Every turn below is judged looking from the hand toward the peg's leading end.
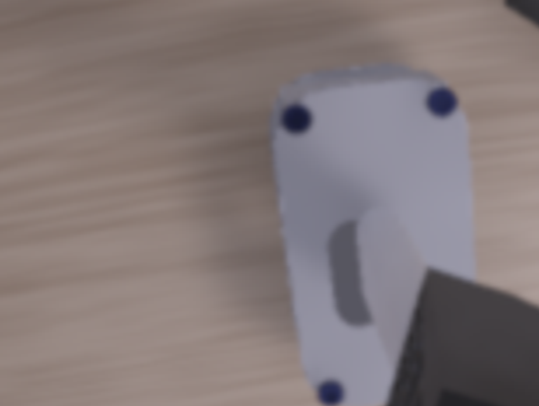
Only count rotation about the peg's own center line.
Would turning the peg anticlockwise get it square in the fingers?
No
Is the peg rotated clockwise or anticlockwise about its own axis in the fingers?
Anticlockwise
